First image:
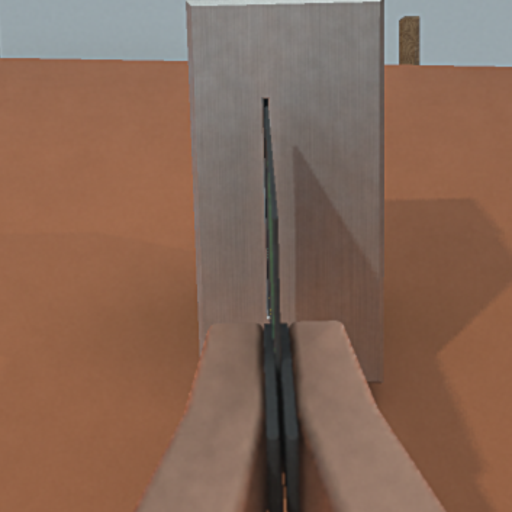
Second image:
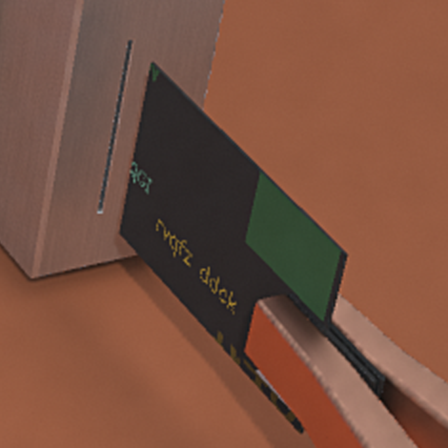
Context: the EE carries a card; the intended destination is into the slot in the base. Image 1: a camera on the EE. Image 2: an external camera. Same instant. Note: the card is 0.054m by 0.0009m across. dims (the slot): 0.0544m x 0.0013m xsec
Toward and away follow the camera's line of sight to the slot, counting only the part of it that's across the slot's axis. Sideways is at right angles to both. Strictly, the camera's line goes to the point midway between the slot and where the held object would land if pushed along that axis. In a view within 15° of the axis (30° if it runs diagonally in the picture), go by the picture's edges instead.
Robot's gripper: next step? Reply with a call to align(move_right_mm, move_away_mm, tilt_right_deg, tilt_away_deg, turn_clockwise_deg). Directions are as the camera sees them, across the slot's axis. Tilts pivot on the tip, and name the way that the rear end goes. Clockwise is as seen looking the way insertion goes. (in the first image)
align(0.0, 0.1, 0, 0, 0)
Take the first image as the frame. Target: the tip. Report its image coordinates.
(269, 222)
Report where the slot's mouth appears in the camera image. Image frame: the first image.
(268, 210)
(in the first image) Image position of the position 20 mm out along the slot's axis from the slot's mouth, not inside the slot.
(269, 236)
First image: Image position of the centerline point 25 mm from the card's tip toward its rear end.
(271, 258)
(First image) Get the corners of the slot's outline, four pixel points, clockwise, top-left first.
(263, 103), (268, 102), (273, 312), (268, 312)
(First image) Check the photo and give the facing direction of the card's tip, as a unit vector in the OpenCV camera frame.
[-0.01, -0.20, 0.98]
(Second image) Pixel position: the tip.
(135, 149)
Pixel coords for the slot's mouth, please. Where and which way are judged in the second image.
(115, 128)
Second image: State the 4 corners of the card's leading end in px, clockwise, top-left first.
(149, 66), (152, 66), (122, 228), (119, 228)
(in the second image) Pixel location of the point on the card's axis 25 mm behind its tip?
(186, 202)
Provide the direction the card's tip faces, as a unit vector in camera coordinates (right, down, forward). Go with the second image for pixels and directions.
[-0.38, -0.54, 0.75]
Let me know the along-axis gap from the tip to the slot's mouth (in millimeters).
10.2
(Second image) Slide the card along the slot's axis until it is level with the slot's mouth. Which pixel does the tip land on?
(115, 128)
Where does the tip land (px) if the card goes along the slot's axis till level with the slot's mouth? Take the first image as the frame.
(268, 209)
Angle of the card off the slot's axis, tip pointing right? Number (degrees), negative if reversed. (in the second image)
0.1
